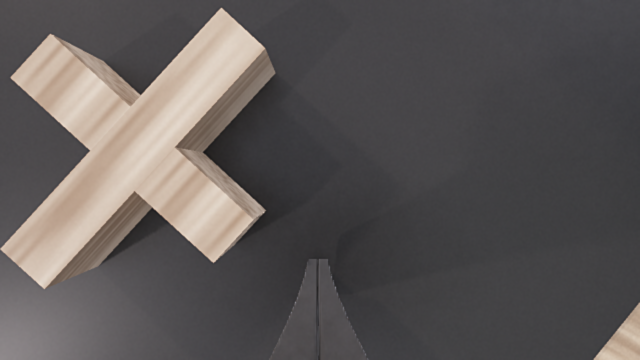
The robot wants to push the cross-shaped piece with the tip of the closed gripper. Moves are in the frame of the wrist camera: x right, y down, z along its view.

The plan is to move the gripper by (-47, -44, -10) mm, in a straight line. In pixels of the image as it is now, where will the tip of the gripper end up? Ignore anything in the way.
(145, 133)

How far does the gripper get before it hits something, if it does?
About 19 mm

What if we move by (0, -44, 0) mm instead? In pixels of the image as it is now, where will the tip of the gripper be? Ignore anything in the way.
(318, 139)
